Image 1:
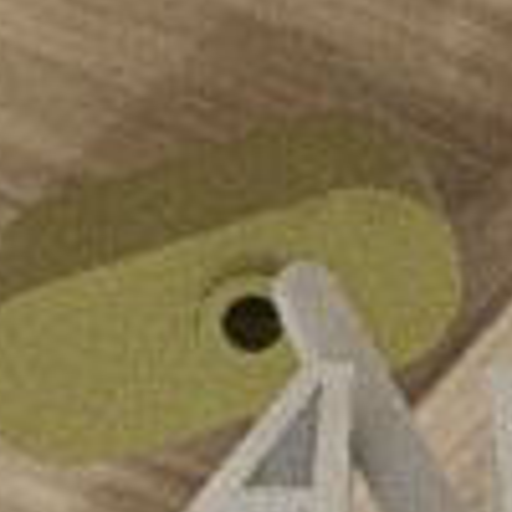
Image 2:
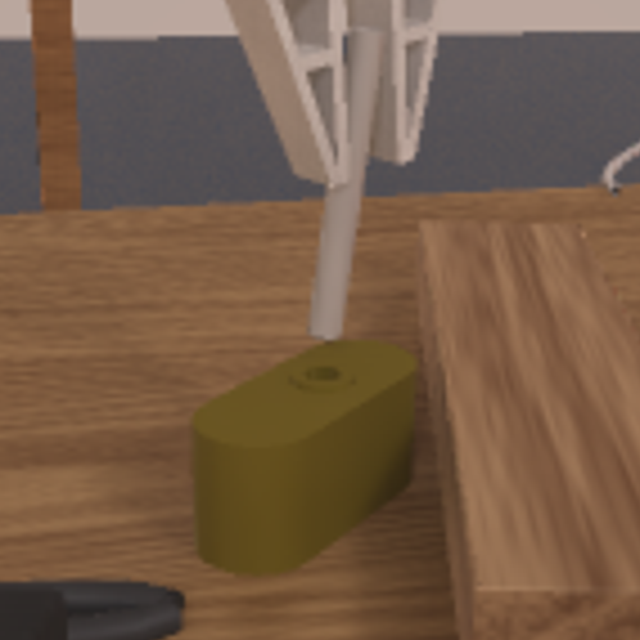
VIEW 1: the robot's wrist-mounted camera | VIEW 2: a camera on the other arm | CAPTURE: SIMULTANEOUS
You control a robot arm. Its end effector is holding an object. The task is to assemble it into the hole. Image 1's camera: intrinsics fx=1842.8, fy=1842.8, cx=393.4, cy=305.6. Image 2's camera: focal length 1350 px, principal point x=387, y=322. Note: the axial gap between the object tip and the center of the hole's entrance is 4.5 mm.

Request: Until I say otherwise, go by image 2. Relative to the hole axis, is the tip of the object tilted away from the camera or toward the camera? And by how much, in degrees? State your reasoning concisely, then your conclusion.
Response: If it were straight, the object would be seen about 68° from end-on
It's seen about 73° from end-on
Its tail end leans 73 - 68 = 5° away from the camera, so its tip points toward the camera
Answer: 5° toward

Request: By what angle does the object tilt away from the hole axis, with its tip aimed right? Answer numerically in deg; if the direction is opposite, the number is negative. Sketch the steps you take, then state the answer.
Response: Tip at x=323, y=337
50 mm back along its center line: x=359, y=90
If it were straight, that would be at x=328, y=91
The difference has a component of 30.9 px right
At about 5.29 px/mm, that's 30.9 / 5.29 = 5.8 mm
Its tail end leans asin(5.8 / 50) = 7° that way, so its tip points left
Answer: -7

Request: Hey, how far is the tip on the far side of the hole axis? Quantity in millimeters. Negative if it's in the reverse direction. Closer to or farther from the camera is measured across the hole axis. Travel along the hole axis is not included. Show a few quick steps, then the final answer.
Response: Image 2: tip at x=323, y=337, hole at x=322, y=373
Image 1: tip at x=302, y=287, hole at x=253, y=324
Let g be the gap along the axis, d the offset away from image 2's camera, and s the offset to the right in image 2
s ≈ 0.1 mm
In image 2 it looks 7.5 mm out along the axis: 0.92 g + 0.4 d = 7.5
In image 1 it looks -3.4 mm out along the axis: 0.44 g - 0.65 d + 0.62 s = -3.4
Solving: g = 4.5 mm, d = 8.4 mm
Answer: +8.4
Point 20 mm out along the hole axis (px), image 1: x=263, y=408
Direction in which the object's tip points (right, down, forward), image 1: [-0.26, -0.42, 0.87]
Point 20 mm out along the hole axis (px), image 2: x=324, y=278
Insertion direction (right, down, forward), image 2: [-0.04, 0.93, 0.36]
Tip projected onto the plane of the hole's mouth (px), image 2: x=323, y=357
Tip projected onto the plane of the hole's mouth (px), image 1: x=299, y=270

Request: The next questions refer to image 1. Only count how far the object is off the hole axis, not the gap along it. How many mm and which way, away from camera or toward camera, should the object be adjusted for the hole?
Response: 5.8 mm away from the camera.

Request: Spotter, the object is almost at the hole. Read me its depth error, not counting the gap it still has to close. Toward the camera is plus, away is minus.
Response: +5.8 mm
